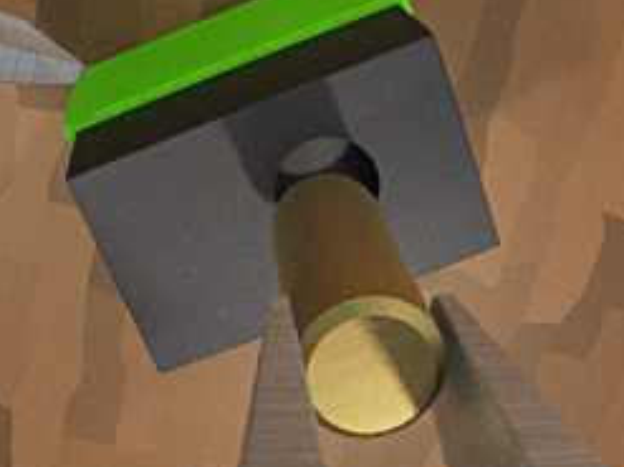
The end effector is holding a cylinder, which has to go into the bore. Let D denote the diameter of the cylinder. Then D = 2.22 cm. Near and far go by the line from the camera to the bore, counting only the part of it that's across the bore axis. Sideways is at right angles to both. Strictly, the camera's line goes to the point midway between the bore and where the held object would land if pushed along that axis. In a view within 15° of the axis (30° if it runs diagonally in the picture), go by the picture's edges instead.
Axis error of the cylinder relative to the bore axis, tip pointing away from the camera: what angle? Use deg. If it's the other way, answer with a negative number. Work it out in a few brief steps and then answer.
If it were straight, the cylinder would be seen about 24° from end-on
It's seen about 19° from end-on
Its back end leans 24 - 19 = 5° nearer to the camera, so its tip points further from the camera
So: 5
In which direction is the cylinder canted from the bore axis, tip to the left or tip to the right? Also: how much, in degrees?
right, 1°
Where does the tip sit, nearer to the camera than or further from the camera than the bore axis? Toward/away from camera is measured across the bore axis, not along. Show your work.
Tip at x=326, y=225, bore at x=327, y=188
Gap along the axis ≈ 12.1 mm
Pushed straight in, it lands at x=317, y=202
Its miss has a component of 9.8 px further from the camera
Scale that way ≈ 4.41 px/mm
Offset = 9.8 / 4.41 = 2.2 mm
So: further
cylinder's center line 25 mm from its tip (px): x=339, y=268
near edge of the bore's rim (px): x=308, y=141
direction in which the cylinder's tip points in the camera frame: [0.06, -0.31, 0.95]
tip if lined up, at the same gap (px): x=336, y=209
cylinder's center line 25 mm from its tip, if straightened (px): x=347, y=279
